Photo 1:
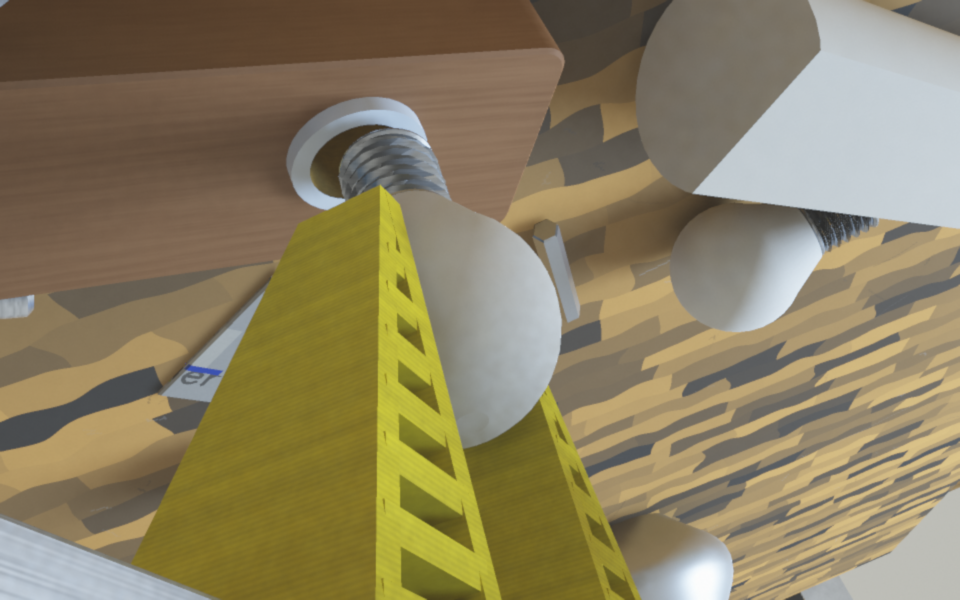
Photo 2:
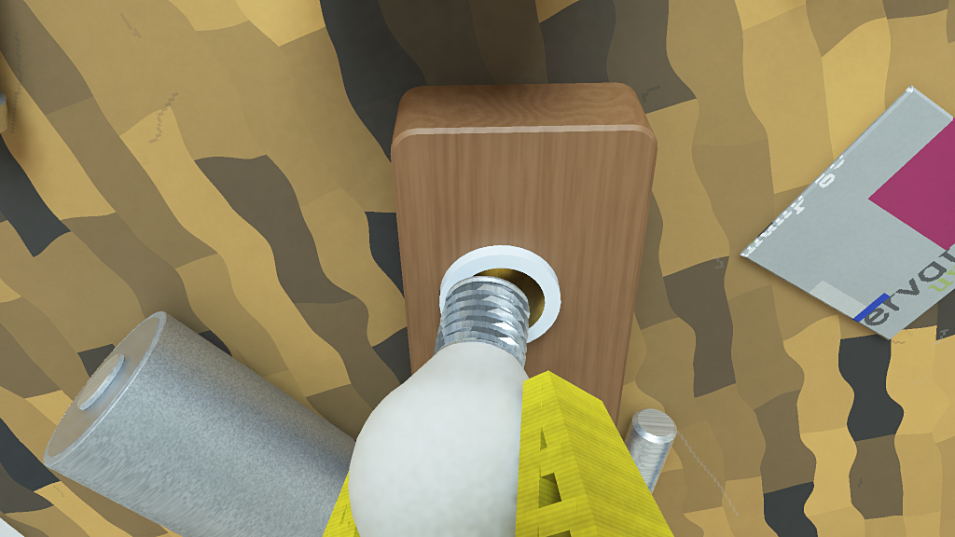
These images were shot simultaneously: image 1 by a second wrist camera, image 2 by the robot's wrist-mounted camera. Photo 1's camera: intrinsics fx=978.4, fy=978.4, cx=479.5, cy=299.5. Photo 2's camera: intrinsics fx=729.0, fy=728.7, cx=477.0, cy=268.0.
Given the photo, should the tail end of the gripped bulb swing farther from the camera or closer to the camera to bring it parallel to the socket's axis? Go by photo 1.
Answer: farther
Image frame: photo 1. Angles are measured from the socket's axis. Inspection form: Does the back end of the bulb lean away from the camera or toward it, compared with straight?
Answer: The back end leans 10° toward the camera.
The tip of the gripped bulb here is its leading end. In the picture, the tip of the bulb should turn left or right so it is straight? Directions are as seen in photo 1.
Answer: left
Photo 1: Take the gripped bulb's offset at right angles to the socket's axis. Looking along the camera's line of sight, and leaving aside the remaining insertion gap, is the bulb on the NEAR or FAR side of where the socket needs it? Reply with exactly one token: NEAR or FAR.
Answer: NEAR
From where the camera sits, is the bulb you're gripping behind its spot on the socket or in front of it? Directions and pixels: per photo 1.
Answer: In front
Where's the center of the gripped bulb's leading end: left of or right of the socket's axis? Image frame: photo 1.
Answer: right
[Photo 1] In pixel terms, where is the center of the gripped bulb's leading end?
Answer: (386, 165)
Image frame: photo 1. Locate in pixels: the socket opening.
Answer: (360, 162)
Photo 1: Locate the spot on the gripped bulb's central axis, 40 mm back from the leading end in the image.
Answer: (458, 384)
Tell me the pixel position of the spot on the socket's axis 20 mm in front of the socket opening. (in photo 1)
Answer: (406, 270)
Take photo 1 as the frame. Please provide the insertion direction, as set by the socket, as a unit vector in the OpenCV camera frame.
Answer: [-0.36, -0.78, 0.51]
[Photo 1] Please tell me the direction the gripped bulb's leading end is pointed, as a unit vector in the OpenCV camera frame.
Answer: [-0.27, -0.71, 0.65]
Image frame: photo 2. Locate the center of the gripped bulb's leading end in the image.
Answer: (487, 303)
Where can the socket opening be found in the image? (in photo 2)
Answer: (500, 303)
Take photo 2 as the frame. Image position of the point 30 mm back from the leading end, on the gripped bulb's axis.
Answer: (462, 470)
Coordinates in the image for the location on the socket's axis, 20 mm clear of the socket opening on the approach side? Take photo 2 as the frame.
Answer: (504, 392)
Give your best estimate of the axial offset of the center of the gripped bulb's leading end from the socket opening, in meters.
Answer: 0.0030 m
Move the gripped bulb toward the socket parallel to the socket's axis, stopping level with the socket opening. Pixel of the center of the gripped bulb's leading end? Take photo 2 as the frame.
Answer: (487, 292)
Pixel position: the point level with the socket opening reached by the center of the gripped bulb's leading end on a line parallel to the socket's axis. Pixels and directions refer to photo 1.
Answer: (379, 150)
